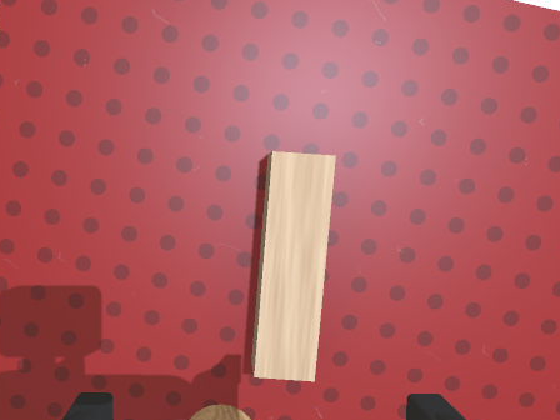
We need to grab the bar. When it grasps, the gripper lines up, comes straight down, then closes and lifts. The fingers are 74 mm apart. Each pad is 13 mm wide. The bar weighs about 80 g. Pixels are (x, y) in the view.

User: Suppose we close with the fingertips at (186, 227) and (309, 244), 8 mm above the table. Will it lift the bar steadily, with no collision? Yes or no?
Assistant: No
